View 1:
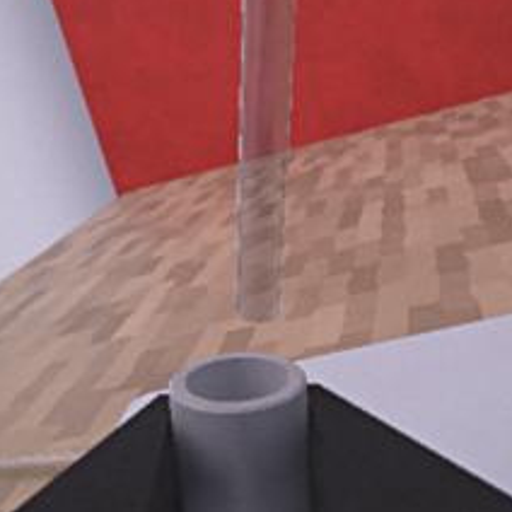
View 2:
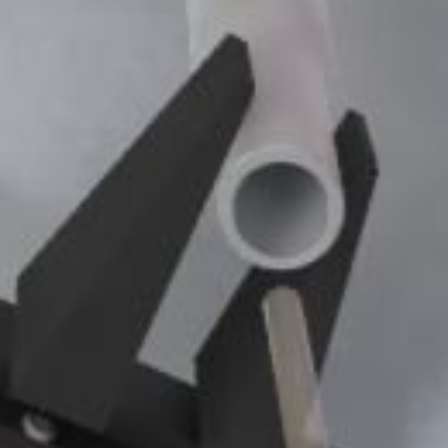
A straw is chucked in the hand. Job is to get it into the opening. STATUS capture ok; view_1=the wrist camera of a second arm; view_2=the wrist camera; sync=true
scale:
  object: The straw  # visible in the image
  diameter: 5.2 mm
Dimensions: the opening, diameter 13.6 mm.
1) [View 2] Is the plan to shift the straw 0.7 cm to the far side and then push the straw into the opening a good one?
Not yet. That move goes the wrong way. Tilt the straw's tail end 2° left and 5° to the near side, pivoting on its leading end. Move the straw 0.7 cm to the near side. Then slide it straight in.
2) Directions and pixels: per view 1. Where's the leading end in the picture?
(257, 313)
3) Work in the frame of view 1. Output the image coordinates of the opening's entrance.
(237, 378)
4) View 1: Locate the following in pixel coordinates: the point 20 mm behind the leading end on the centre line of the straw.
(264, 140)
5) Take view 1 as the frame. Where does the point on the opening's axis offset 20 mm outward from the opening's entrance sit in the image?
(226, 225)
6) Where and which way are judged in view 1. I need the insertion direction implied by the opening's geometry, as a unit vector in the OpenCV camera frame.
[0.06, 0.93, 0.36]
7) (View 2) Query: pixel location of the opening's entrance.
(281, 211)
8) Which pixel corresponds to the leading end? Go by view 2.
(282, 304)
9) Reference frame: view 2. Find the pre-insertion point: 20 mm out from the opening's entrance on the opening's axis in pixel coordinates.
(291, 296)
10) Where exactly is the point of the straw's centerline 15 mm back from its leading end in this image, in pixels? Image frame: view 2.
(295, 380)
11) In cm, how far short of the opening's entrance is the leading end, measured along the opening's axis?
1.1 cm
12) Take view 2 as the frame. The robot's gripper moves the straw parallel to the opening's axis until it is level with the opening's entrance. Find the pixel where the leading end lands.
(277, 259)
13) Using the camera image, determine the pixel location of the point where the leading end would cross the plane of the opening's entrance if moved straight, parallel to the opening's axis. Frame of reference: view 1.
(263, 398)
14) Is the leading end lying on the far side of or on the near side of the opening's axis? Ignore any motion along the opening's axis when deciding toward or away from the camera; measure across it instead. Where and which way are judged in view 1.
near side
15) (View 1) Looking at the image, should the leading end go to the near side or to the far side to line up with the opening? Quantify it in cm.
0.6 cm to the far side
